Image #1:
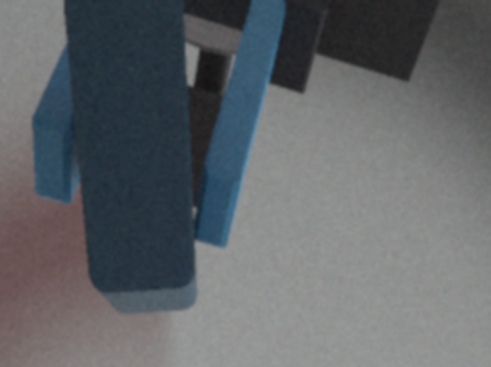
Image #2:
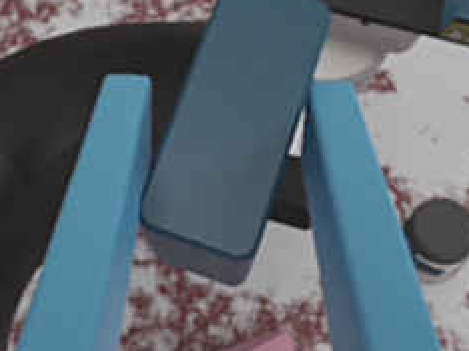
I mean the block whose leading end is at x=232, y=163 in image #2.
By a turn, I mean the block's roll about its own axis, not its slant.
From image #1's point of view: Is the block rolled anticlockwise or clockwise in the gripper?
anticlockwise
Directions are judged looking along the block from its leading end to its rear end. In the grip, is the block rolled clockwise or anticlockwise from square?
anticlockwise
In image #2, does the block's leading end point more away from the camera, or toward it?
away
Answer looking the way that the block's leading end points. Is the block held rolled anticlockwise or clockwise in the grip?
clockwise
